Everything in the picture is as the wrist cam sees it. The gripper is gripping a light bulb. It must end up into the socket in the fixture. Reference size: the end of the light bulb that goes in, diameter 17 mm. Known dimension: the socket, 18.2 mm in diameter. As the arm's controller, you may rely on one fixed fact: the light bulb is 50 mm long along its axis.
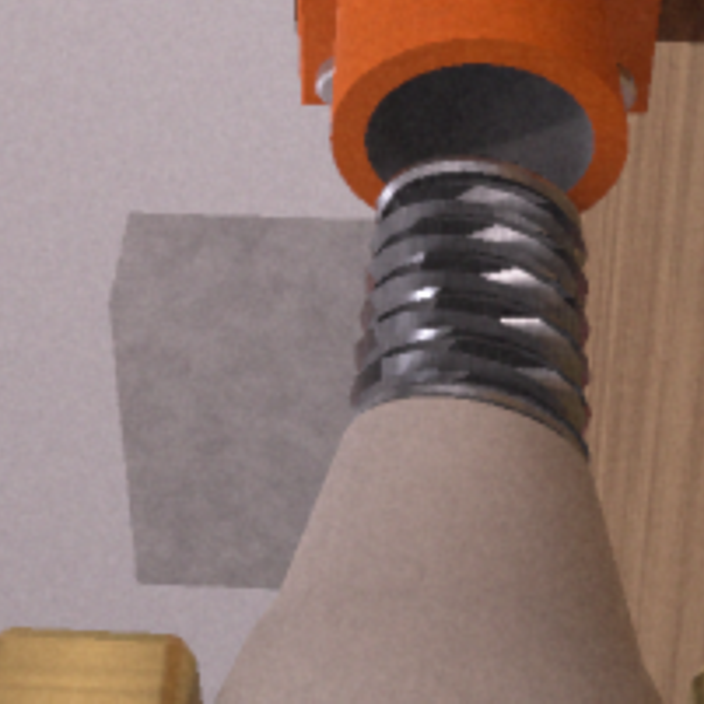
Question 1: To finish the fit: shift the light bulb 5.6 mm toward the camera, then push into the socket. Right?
No. Swing the light bulb's back end 7° right, pivoting on its leading end. Then make that move, and slide it straight in.
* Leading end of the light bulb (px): (479,216)
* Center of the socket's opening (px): (478,144)
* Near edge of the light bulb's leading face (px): (475,154)
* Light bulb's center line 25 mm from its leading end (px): (457,622)
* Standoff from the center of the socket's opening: 2.1 mm
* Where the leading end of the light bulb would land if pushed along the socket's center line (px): (478,190)
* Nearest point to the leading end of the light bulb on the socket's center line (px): (480,168)
